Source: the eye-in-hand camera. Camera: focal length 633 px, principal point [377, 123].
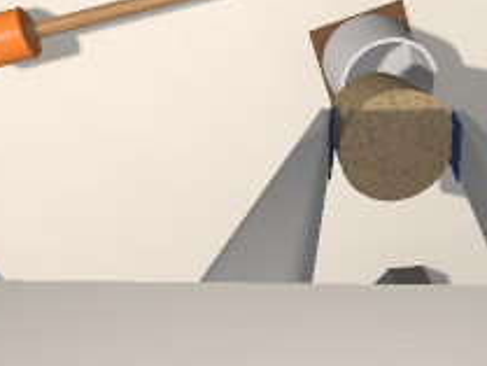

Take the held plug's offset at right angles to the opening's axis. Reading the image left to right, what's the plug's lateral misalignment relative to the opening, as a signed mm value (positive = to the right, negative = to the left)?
-10.7 mm
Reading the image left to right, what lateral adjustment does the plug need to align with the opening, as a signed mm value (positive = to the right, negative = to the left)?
+10.7 mm
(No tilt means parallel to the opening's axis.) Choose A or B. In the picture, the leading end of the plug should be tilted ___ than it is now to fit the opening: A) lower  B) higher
B
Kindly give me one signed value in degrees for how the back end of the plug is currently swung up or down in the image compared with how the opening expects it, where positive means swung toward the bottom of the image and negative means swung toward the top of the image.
-5°
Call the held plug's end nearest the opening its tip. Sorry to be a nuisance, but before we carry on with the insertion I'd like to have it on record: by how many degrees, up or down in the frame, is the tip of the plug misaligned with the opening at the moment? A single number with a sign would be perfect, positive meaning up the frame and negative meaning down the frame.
-5°
